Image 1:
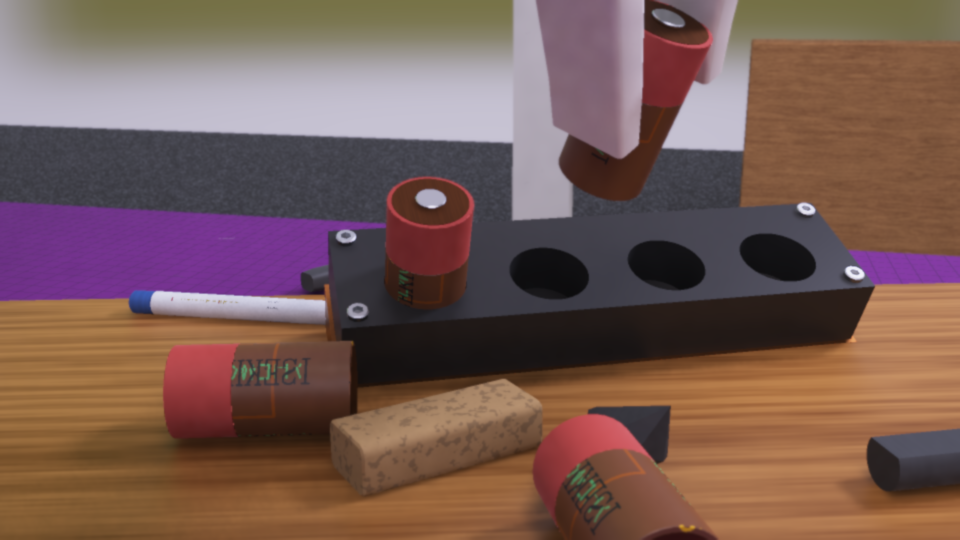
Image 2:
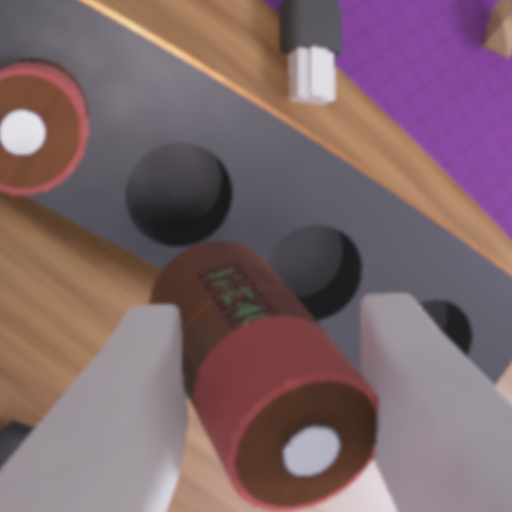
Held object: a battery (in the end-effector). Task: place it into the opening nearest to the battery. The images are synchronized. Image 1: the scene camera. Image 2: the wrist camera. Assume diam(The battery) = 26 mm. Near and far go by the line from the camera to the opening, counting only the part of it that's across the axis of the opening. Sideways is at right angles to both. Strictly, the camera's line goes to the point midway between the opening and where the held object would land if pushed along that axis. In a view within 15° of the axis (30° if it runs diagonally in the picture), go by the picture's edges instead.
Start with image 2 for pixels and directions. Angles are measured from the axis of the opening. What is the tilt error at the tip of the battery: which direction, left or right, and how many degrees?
Left, 5°
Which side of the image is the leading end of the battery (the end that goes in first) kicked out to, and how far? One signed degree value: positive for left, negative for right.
5°
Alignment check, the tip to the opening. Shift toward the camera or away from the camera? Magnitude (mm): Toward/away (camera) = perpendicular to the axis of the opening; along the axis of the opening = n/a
Toward, 10.8 mm
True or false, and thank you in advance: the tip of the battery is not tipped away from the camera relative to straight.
True
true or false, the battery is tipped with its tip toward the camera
true
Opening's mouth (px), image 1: (549, 272)
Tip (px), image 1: (599, 174)
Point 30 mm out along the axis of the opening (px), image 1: (561, 198)
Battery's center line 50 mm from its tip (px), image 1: (667, 21)
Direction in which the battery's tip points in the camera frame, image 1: [-0.28, 0.74, 0.61]
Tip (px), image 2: (211, 299)
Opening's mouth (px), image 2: (179, 195)
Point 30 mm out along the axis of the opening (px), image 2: (195, 226)
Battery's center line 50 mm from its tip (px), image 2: (309, 447)
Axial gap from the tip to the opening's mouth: 44.7 mm
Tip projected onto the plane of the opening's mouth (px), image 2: (185, 239)
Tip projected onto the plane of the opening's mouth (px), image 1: (577, 288)
